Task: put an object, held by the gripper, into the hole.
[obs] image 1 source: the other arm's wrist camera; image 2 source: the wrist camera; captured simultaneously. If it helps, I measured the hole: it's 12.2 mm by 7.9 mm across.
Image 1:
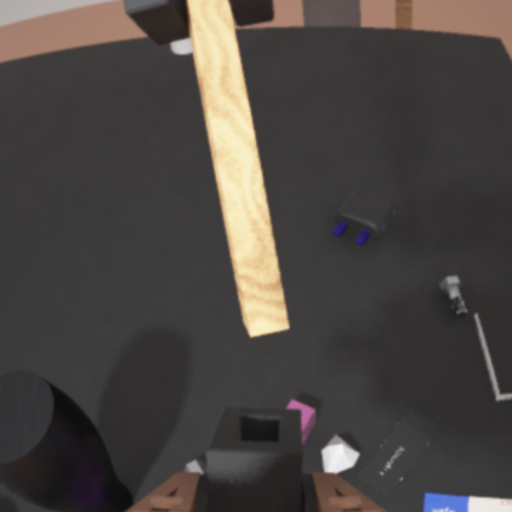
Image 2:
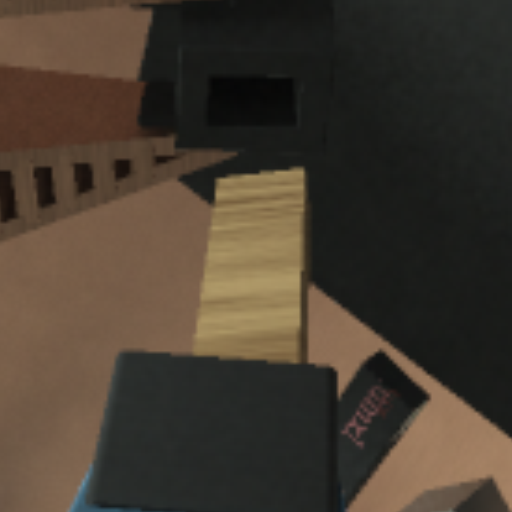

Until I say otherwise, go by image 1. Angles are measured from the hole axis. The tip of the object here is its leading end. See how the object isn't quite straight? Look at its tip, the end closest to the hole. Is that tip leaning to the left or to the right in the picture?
Right
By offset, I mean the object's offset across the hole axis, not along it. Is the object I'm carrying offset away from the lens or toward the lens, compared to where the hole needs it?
It's offset away from the lens.
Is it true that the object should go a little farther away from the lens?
No
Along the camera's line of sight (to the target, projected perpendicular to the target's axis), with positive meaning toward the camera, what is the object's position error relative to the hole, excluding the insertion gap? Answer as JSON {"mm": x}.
{"mm": -1.2}
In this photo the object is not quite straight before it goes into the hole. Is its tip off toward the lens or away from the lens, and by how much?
Away from the lens, 3.1°
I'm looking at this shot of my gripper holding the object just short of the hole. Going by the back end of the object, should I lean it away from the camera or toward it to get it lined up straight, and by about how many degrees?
Away from the camera, 3.1°
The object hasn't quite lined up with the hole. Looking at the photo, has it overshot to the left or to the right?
It has overshot to the right.
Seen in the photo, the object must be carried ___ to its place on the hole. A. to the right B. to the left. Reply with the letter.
B
